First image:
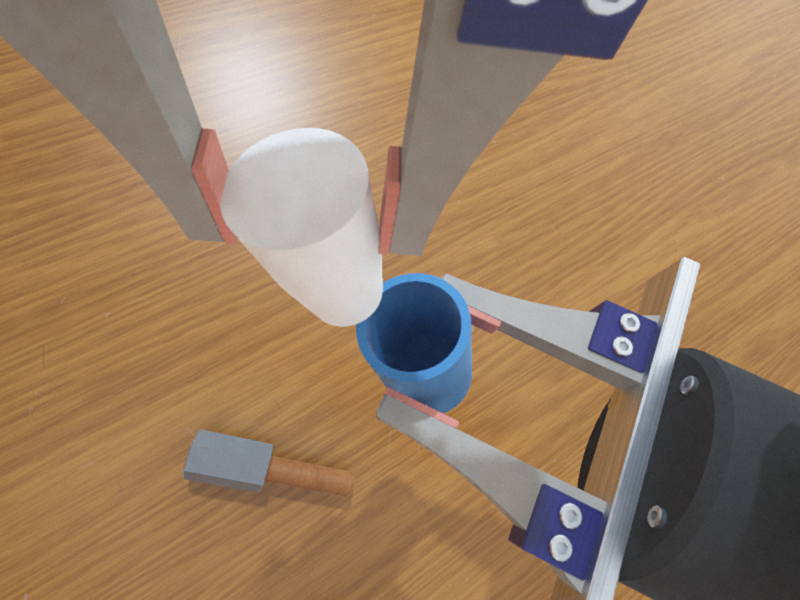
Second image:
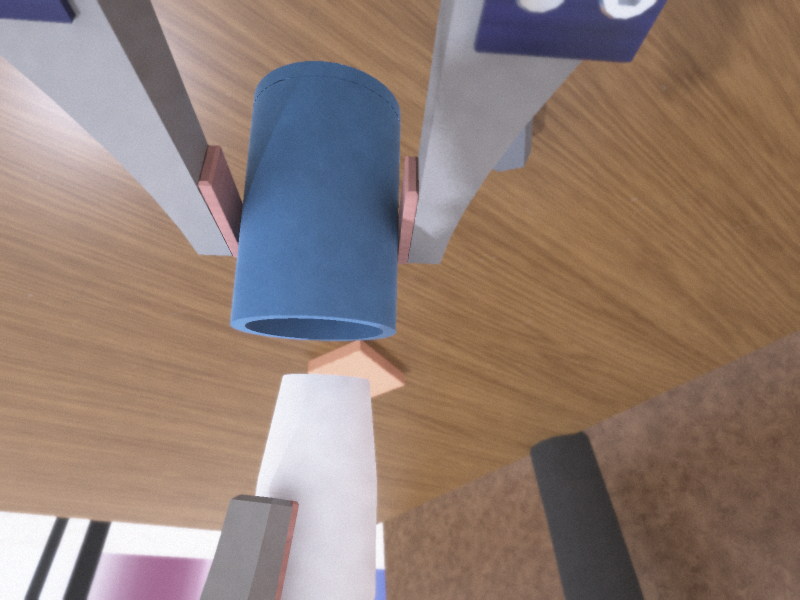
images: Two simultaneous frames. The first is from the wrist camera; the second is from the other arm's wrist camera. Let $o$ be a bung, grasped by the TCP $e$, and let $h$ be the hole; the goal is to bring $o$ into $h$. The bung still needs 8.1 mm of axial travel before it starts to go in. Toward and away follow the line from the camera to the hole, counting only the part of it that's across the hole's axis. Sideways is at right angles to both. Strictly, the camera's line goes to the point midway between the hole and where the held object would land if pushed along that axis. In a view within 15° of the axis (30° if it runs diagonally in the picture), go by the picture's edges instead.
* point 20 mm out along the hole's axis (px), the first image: [401, 291]
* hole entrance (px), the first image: [412, 324]

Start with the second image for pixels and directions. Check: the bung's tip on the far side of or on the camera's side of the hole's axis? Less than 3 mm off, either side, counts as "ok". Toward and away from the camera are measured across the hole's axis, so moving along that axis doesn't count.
far side
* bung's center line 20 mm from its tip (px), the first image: [326, 251]
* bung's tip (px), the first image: [345, 292]
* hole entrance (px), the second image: [315, 330]
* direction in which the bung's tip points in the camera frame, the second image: [0.04, -0.96, 0.26]
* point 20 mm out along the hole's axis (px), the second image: [308, 441]
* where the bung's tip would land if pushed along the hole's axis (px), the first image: [353, 304]
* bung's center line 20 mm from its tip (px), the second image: [319, 474]
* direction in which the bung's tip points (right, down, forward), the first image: [0.10, 0.42, 0.90]

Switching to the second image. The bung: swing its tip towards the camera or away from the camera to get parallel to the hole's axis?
towards

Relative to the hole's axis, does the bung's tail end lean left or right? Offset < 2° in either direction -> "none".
none

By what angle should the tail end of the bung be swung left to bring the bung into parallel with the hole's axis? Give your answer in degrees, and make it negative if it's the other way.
-1
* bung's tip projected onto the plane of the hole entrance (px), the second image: [328, 342]
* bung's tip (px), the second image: [326, 378]

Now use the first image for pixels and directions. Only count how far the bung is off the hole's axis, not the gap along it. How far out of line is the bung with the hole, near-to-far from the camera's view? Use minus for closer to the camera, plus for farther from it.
+12.8 mm

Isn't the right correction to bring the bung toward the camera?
Yes

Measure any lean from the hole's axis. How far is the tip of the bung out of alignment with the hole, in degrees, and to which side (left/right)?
3 degrees, left

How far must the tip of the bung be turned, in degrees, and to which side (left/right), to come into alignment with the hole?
3 degrees, right
